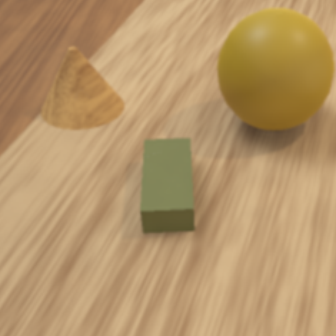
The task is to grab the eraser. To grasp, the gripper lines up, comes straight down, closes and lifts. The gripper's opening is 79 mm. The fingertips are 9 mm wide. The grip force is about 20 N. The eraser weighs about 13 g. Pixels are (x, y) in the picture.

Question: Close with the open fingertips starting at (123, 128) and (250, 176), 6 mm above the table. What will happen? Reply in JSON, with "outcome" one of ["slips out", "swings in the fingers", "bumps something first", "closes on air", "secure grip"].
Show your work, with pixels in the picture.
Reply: Way in: clear.
The fingers overlap it by 7 mm from their tips.
They meet a corner or a slope.
That's too steep for friction to hold.
Answer: {"outcome": "slips out"}
